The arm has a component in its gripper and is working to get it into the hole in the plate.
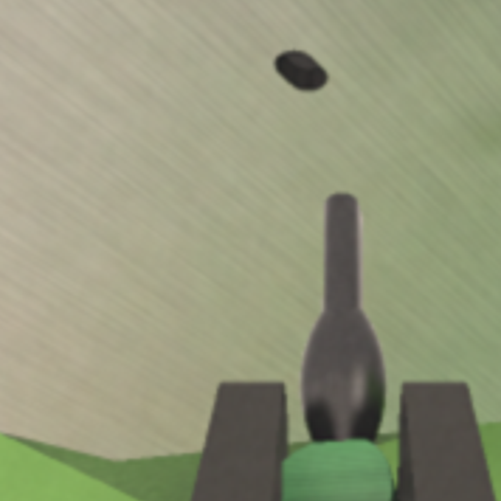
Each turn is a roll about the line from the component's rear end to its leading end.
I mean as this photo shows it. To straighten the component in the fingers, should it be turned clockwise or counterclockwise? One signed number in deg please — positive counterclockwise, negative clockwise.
-9
